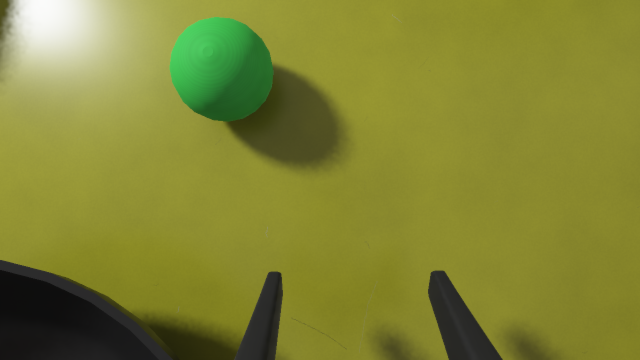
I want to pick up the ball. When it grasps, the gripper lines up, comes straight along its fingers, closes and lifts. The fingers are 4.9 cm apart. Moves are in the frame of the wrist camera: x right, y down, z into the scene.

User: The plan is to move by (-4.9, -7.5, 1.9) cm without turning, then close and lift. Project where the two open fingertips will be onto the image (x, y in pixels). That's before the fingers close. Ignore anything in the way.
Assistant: (159, 75) and (286, 74)

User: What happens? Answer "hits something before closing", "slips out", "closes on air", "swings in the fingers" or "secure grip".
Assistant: secure grip

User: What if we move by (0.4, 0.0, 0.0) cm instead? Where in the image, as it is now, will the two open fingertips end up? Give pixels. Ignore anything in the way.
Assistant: (293, 283) and (440, 282)
